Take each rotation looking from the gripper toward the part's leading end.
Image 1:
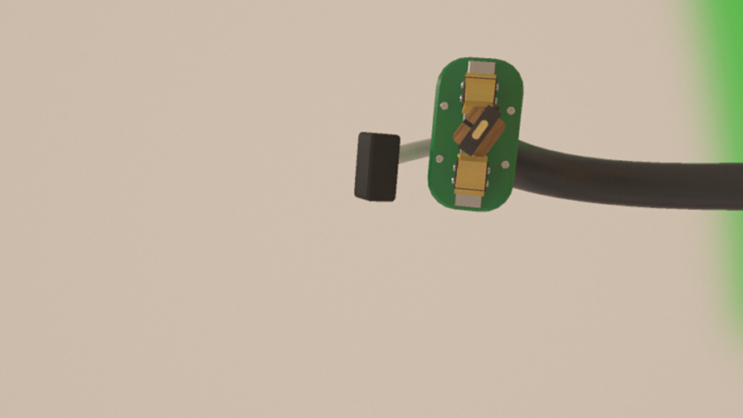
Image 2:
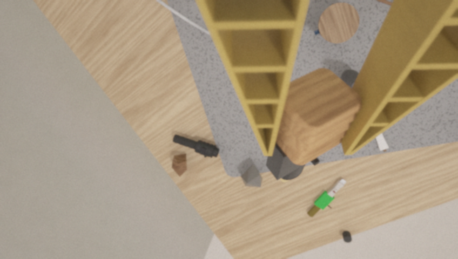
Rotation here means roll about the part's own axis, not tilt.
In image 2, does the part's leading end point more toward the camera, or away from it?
away

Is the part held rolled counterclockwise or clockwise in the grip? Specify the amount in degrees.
30° counterclockwise
